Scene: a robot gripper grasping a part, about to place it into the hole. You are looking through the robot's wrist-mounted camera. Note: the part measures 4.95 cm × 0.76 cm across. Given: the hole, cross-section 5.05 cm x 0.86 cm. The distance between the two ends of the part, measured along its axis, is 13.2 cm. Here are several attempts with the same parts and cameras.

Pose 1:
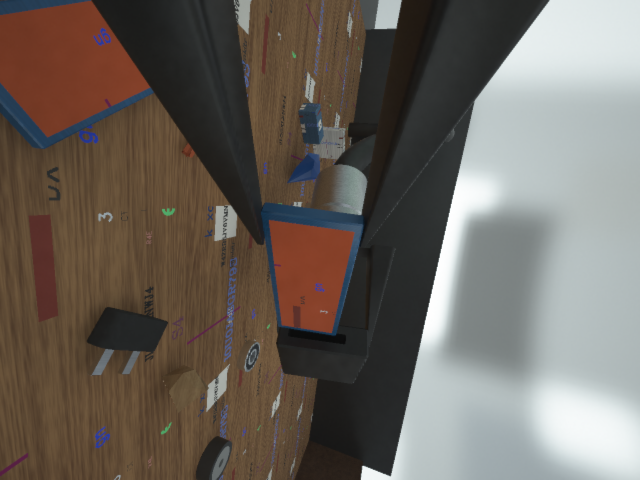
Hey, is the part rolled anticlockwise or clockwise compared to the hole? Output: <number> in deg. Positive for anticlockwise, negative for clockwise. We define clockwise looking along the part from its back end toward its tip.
-1
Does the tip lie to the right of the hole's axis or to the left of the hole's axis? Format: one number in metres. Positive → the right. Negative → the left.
-0.009
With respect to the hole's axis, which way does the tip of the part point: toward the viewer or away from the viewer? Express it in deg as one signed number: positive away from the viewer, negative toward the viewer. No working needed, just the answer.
-1
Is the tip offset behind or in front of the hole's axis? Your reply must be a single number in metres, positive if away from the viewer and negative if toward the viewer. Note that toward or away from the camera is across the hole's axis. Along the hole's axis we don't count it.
0.003
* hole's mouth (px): (317, 335)

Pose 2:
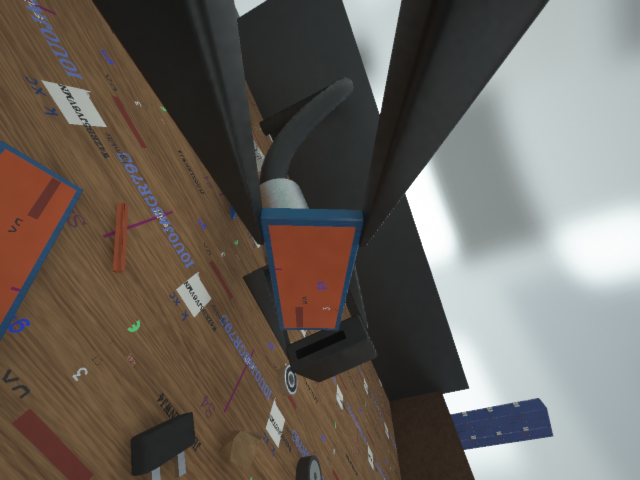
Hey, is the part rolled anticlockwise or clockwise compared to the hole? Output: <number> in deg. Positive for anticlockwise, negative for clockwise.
-18
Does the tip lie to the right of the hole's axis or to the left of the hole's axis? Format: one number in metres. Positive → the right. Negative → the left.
0.000
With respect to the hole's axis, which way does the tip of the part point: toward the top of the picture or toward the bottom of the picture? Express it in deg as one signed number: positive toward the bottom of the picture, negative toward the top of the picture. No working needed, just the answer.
7
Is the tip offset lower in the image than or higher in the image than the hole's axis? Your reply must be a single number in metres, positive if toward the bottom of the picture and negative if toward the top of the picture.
-0.008
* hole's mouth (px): (320, 344)

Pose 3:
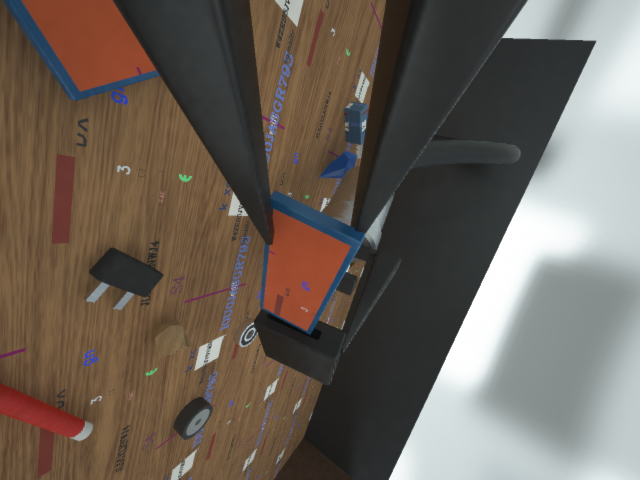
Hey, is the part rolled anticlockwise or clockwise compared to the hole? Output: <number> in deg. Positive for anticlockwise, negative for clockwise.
0
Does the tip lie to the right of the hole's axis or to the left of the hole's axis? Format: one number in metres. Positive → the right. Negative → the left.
-0.006
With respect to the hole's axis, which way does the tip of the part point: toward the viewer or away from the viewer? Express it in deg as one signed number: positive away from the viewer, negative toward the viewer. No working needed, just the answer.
5
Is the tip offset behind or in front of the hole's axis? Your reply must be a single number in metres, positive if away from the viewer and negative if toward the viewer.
0.004
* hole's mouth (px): (293, 324)

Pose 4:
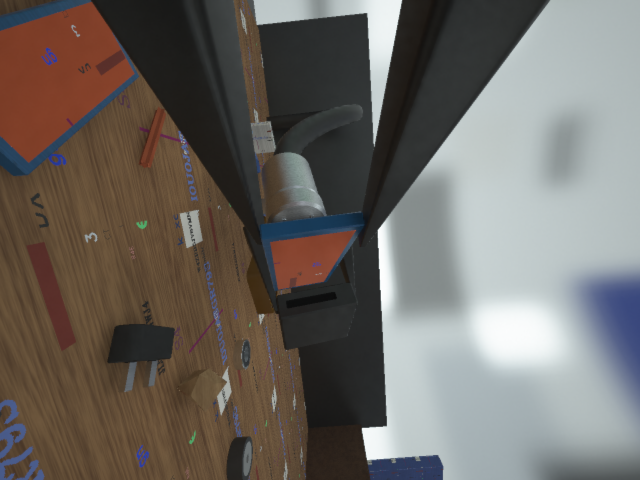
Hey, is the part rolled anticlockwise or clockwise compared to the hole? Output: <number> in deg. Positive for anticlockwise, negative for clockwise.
0
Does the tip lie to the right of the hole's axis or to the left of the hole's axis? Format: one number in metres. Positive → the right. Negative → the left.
-0.011
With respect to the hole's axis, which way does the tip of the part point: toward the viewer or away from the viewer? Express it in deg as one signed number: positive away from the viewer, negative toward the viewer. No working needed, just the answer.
20
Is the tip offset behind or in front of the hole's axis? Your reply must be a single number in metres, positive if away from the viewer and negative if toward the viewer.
0.005
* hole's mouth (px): (311, 299)
